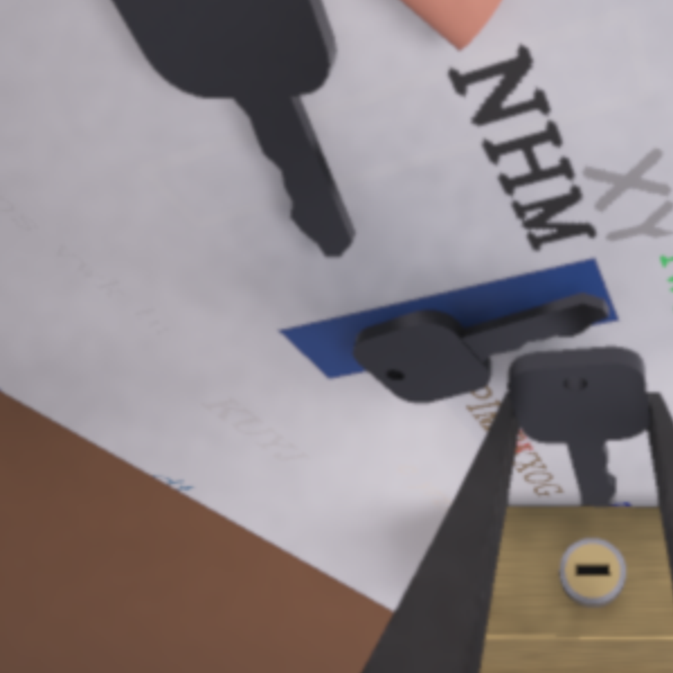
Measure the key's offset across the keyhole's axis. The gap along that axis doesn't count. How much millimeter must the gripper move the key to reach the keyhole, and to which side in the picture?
1 mm to the left

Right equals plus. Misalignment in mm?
1 mm

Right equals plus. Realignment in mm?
-1 mm

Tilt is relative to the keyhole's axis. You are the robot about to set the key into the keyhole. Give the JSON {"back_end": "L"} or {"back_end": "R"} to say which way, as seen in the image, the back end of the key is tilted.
{"back_end": "L"}

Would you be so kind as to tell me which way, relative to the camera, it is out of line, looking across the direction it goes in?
Away from the camera
